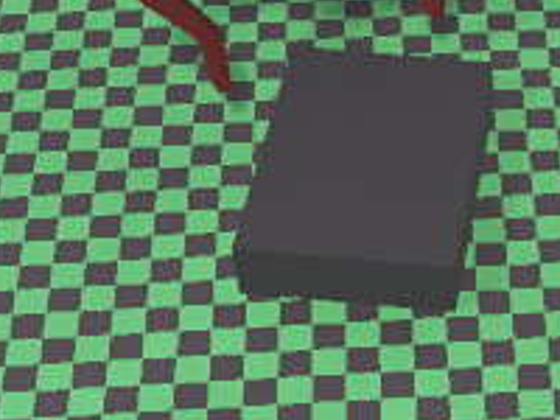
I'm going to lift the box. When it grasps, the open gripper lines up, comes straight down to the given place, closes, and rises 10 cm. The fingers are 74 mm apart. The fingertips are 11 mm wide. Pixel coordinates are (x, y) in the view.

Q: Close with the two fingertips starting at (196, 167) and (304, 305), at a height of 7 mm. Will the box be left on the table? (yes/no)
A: yes
